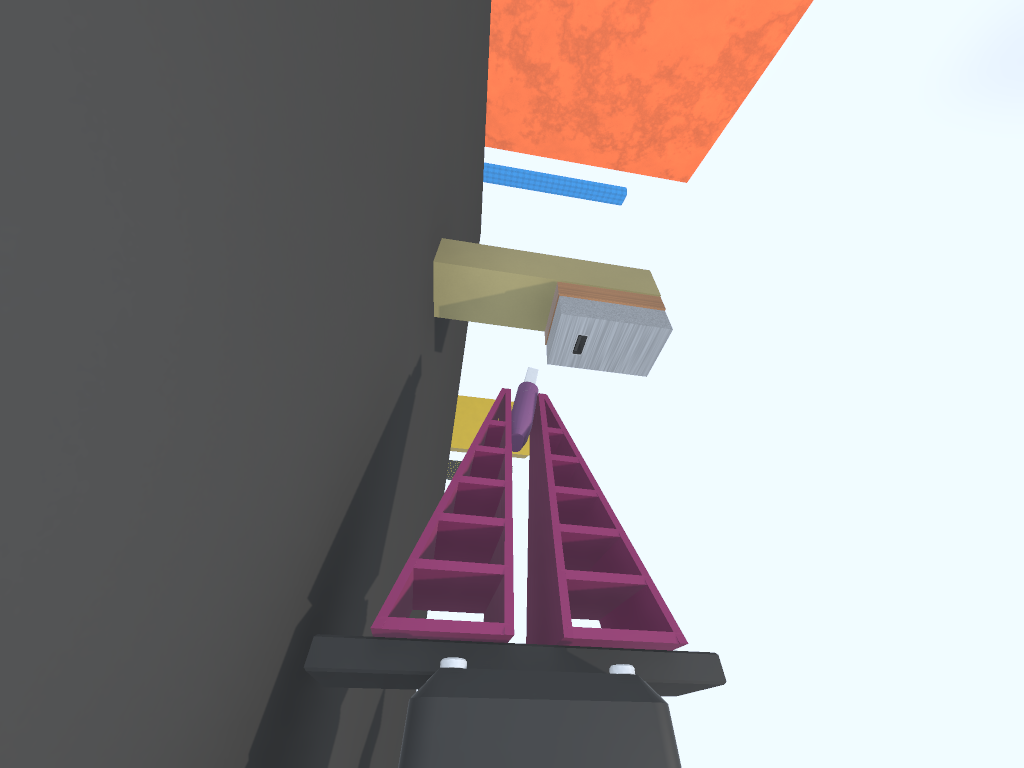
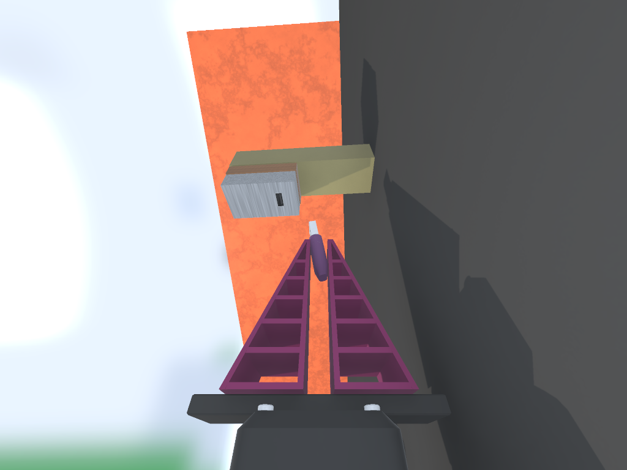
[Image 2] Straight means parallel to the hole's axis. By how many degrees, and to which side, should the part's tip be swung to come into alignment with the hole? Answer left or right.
11 degrees, right
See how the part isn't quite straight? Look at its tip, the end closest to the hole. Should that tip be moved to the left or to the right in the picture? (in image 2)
Right
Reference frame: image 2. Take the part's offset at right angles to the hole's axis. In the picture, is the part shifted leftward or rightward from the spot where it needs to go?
It's shifted rightward.
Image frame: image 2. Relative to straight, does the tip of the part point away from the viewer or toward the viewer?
toward
